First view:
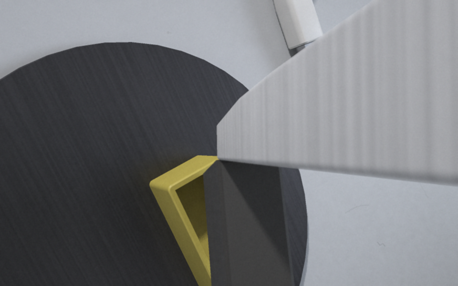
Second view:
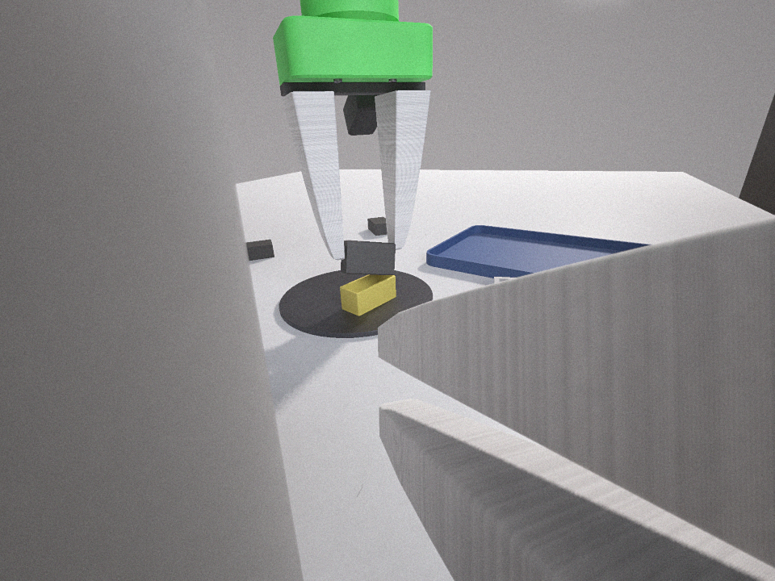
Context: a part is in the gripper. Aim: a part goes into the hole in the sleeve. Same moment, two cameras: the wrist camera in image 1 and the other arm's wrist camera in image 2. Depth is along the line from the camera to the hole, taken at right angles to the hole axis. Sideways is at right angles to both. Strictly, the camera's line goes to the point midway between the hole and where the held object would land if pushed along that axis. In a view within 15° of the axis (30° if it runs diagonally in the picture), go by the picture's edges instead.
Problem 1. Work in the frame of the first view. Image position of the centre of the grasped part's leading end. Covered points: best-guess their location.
(234, 240)
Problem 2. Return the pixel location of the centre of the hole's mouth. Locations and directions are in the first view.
(227, 235)
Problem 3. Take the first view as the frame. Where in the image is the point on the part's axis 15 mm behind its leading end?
(248, 240)
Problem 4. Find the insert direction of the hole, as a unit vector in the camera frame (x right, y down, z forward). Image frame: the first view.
[-0.46, 0.01, 0.89]
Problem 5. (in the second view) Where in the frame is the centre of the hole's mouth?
(368, 281)
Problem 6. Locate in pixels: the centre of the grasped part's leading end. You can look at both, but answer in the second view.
(367, 274)
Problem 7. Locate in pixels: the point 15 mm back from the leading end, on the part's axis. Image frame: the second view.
(368, 254)
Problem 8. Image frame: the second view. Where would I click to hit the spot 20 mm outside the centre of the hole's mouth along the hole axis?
(366, 255)
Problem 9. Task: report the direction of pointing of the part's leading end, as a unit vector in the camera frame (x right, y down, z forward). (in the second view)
[-0.05, 0.99, 0.09]
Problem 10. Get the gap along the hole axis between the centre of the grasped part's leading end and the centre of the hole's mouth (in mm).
5.5
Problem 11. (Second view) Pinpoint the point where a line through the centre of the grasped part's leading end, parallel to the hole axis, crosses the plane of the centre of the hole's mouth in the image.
(367, 280)
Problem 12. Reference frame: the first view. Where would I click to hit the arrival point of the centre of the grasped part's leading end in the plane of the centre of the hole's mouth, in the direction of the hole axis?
(225, 236)
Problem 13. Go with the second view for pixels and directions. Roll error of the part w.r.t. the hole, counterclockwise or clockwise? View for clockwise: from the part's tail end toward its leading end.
Clockwise
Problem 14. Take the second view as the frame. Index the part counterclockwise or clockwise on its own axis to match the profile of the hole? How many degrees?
25° counterclockwise
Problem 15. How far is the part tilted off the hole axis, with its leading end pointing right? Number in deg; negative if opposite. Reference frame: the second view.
-6
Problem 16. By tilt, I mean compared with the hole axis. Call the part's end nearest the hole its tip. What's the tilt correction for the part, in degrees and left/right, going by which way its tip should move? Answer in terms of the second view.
6° right
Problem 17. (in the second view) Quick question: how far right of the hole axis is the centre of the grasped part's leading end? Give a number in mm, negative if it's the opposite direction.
-0.4
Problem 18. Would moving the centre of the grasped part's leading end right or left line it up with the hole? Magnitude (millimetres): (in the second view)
0.4 mm right
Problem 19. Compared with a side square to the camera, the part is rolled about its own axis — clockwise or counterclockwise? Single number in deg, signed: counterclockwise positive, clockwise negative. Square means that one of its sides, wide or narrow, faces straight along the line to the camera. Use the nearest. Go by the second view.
20
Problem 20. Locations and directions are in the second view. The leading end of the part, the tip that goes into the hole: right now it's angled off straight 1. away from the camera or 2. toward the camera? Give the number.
2
